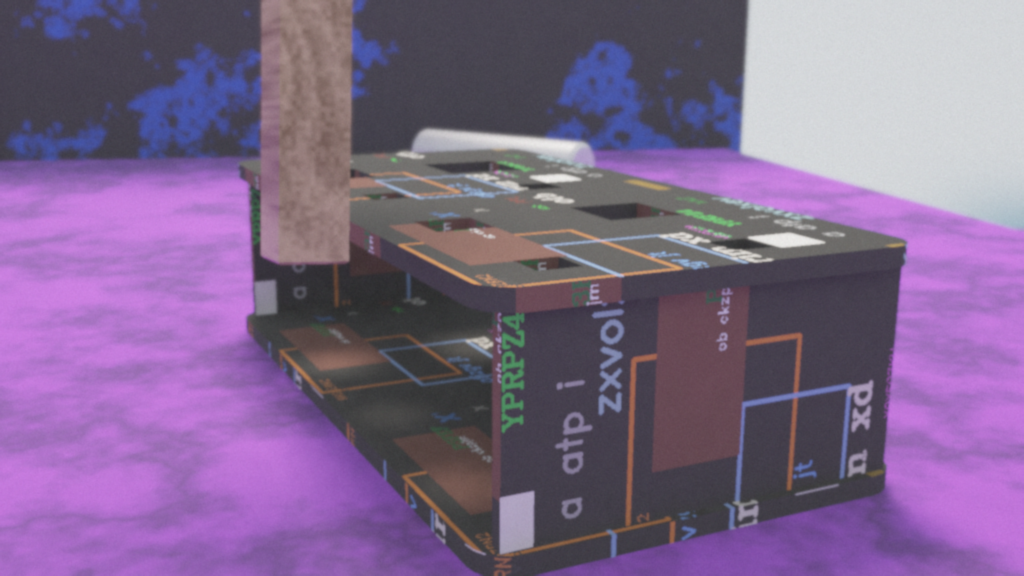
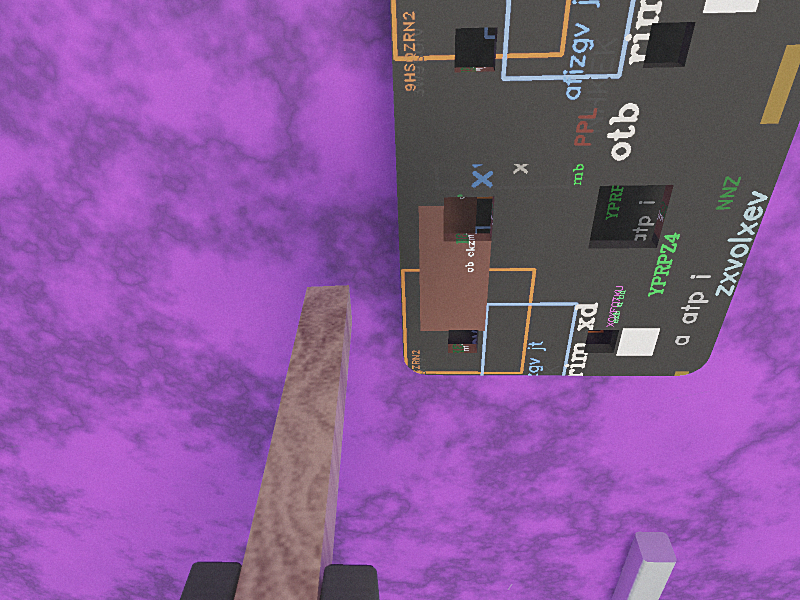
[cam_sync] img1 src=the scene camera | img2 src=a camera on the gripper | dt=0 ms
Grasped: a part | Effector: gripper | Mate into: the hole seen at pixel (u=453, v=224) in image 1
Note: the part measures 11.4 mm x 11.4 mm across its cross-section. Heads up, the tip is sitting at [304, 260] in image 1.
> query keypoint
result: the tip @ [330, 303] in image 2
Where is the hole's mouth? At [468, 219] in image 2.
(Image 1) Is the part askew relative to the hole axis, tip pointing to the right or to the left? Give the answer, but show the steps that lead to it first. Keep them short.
Tip at [304, 260]
30 mm back along its center line: [305, 72]
If it were straight, that would be at [297, 72]
The difference has a component of 7.3 px to the right
At about 6.43 px/mm, that's 7.3 / 6.43 = 1.1 mm
Its rear end leans asin(1.1 / 30) = 2° that way, so its tip points to the left
Answer: Left

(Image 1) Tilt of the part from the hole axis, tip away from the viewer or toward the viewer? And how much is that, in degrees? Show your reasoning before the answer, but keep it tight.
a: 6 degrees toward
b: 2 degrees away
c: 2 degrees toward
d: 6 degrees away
If it were straight, the part would be seen about 78° from end-on
It's seen about 84° from end-on
Its rear end leans 84 - 78 = 6° away from the viewer, so its tip points toward the viewer
Answer: a

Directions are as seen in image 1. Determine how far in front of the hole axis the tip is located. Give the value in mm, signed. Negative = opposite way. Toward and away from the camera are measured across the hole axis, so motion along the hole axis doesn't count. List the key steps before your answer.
Image 1: tip at [304, 260], hole at [453, 224]
Image 2: tip at [330, 303], hole at [468, 219]
Let g be the gap along the axis, d the offset away from image 1's camera, and s the offset to the right in image 1
s ≈ -26.6 mm
In image 1 it looks -5.8 mm out along the axis: 0.98 g + 0.18 d + 0.01 s = -5.8
In image 2 it looks 17.3 mm out along the axis: 0.46 g - 0.78 d + 0.42 s = 17.3
Solving: g = 1.0 mm, d = -35.9 mm
Answer: 35.9
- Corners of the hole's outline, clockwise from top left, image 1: [413, 221], [469, 217], [495, 227], [436, 232]
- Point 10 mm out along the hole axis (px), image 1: [453, 173]
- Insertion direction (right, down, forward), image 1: [-0.01, 0.97, 0.23]
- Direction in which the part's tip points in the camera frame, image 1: [-0.03, 0.99, 0.13]
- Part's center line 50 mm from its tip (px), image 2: [310, 431]
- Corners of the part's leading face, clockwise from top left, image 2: [309, 287], [347, 285], [350, 318], [313, 320]
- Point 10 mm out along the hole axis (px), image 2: [470, 239]
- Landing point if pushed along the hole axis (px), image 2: [330, 301]
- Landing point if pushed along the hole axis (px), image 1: [304, 266]
